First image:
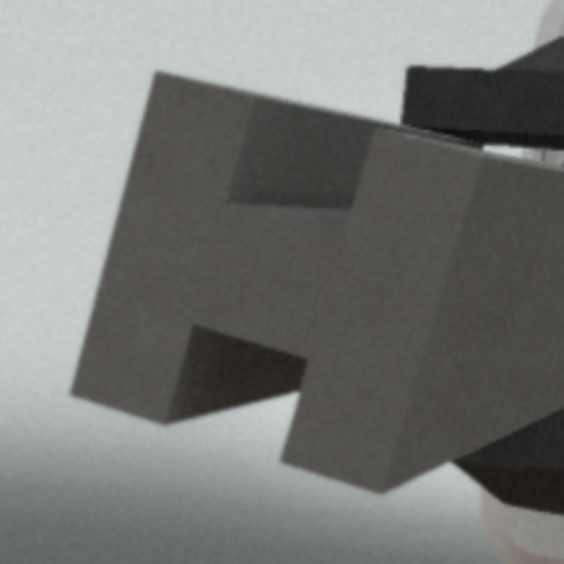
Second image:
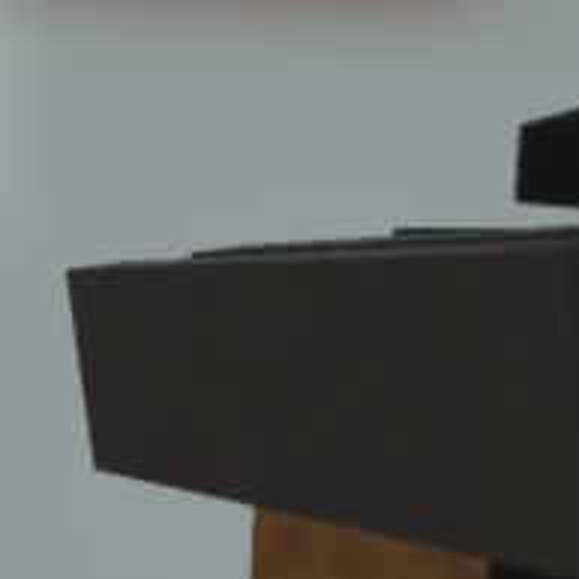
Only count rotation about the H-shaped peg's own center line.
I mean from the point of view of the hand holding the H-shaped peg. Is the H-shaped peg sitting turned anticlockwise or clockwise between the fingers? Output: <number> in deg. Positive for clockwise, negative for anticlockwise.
-10.5
